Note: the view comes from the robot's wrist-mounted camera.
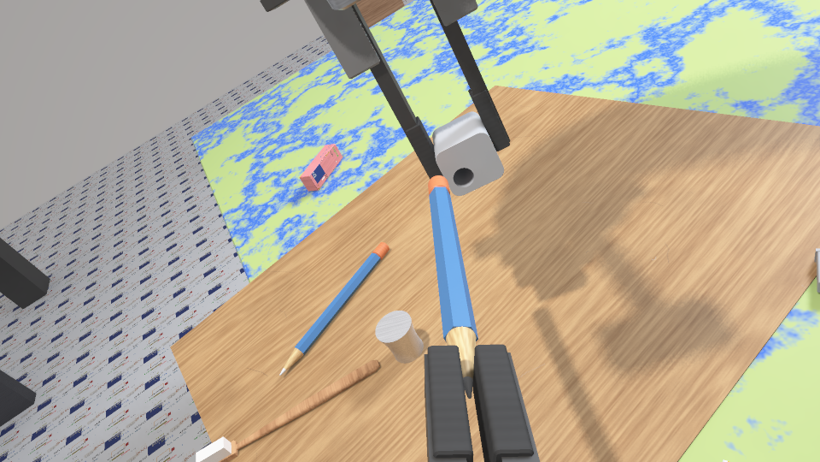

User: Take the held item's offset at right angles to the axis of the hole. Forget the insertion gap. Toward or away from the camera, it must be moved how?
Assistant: Away from the camera

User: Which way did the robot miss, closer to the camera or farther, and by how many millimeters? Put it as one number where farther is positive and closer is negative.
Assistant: -3 mm

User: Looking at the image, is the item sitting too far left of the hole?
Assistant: Yes

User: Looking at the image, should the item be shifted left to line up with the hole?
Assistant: No
